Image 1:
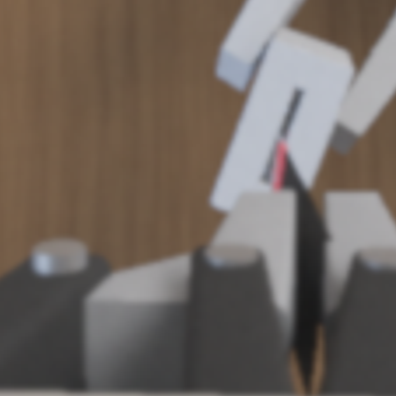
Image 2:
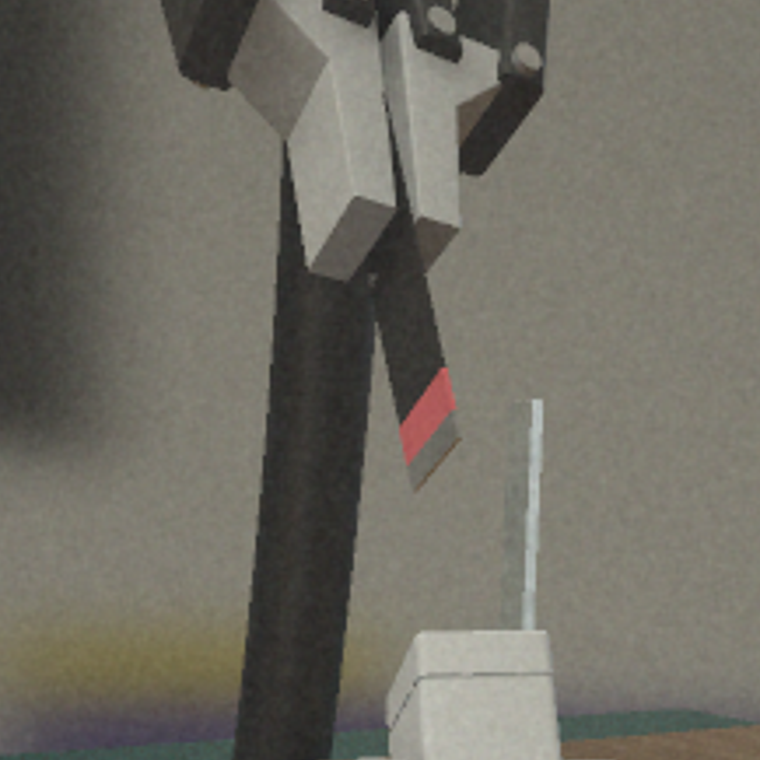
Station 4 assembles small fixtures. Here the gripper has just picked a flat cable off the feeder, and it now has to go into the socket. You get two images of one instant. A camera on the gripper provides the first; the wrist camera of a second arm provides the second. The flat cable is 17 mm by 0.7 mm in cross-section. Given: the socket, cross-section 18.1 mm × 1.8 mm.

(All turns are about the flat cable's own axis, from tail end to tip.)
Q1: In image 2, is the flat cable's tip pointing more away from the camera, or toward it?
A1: Toward
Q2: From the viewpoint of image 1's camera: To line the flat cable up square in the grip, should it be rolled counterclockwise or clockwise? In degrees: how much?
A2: Counterclockwise, 7°
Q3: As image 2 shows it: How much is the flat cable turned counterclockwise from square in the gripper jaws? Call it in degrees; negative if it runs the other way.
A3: 7
